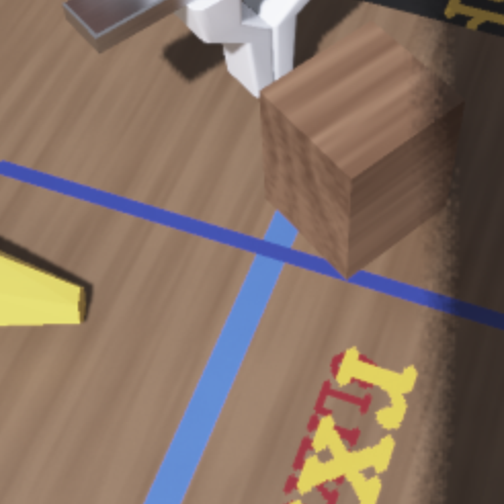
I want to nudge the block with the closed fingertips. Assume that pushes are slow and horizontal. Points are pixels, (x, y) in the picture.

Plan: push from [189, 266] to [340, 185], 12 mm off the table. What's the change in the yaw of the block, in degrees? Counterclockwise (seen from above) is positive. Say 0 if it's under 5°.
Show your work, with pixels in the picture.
In the picture, it goes mostly right.
The center of mass is at [358, 151]. Projected to the push's height, it's at [357, 176].
The push's line passes through the center of mass.
Pushing right, through the center of mass, slides it with almost no turn.
Answer: 0
